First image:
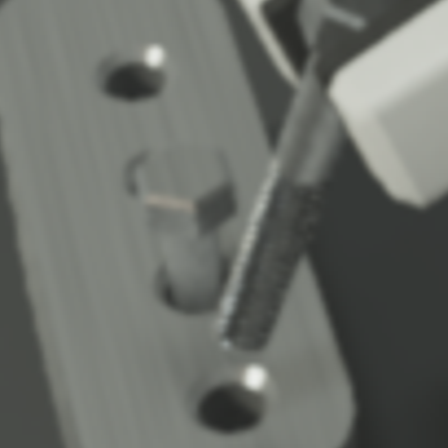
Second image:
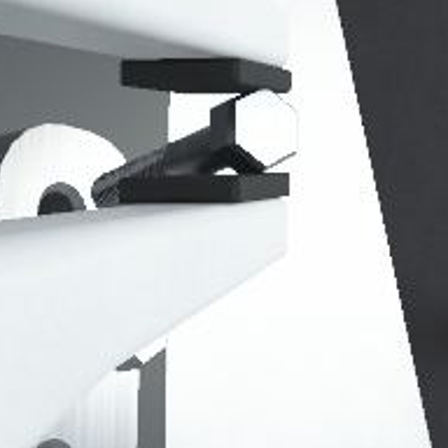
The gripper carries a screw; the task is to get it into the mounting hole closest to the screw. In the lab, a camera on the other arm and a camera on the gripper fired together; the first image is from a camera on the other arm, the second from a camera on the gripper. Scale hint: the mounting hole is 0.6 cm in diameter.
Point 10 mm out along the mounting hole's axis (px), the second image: (127, 201)
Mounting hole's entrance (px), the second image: (63, 214)
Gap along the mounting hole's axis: 8.3 mm
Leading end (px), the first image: (239, 335)
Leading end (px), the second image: (109, 193)
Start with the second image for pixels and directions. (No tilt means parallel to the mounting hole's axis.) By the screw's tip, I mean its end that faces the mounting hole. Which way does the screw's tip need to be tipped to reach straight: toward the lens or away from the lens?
Toward the lens, by 21°.
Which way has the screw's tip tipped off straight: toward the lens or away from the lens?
Away from the lens, by 21°.
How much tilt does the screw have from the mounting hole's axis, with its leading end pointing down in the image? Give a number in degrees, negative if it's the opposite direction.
5
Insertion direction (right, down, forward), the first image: [0.05, 0.68, 0.73]
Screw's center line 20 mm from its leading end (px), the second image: (194, 156)
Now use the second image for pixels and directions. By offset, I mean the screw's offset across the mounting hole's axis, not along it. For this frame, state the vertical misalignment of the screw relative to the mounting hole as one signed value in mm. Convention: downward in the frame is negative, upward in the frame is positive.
+1.3 mm
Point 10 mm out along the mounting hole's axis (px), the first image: (222, 315)
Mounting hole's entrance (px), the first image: (231, 399)
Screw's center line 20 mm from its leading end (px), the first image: (311, 143)
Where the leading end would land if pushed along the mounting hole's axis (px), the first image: (247, 405)
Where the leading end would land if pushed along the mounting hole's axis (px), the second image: (56, 205)
